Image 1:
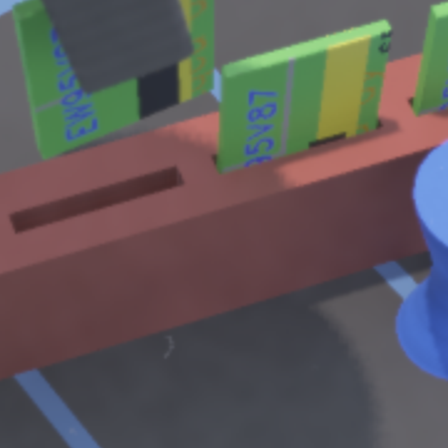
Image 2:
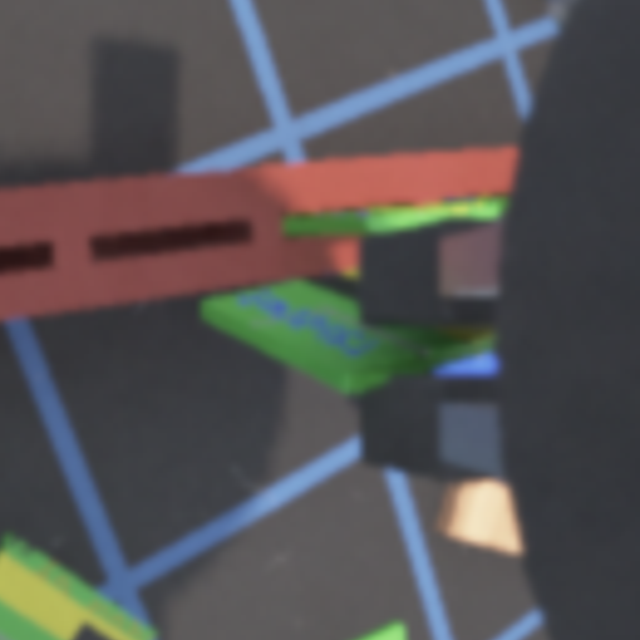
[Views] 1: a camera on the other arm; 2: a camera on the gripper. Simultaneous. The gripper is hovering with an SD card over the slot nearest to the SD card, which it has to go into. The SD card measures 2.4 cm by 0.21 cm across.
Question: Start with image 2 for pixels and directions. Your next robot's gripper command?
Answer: Tilt the SD card's back end 10° toward the top of the picture and 3° to the far side, pivoting on its leading end. Turn it 4° clockwise, as seen from its back end. Move the SD card 6.1 mm toward the top of the picture and 3.4 mm to the near side. Then slide it straight in.
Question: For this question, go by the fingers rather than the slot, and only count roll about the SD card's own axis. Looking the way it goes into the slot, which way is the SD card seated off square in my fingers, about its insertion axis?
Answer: Counterclockwise
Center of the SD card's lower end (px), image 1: (125, 118)
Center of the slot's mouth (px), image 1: (97, 199)
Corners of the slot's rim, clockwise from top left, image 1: (7, 214), (176, 165), (185, 184), (15, 233)
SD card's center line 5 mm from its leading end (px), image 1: (124, 98)
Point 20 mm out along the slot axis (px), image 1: (91, 104)
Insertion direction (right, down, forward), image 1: [0.01, 0.42, 0.91]
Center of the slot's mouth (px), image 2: (174, 239)
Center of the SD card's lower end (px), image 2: (289, 290)
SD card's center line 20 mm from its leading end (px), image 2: (381, 329)
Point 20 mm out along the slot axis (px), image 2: (252, 239)
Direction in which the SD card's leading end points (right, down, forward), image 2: [-0.39, -0.25, 0.89]
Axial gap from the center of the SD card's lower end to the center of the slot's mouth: 23.4 mm
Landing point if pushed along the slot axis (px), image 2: (194, 284)
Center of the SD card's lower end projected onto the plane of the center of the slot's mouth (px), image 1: (128, 229)
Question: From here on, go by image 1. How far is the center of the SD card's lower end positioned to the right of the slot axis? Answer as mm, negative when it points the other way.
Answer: 4.4
